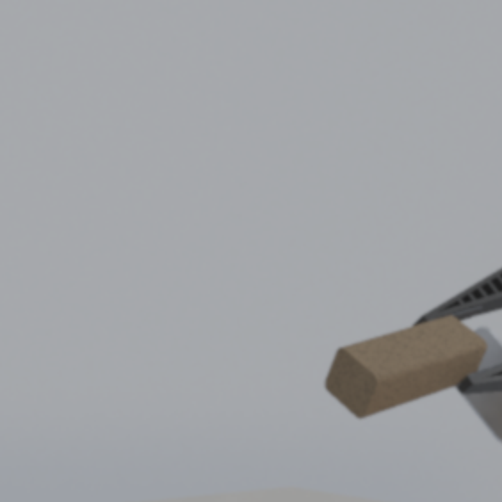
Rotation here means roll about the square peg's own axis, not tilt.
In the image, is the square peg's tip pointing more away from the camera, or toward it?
Toward

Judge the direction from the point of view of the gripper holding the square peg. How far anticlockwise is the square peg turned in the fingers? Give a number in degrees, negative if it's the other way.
-20
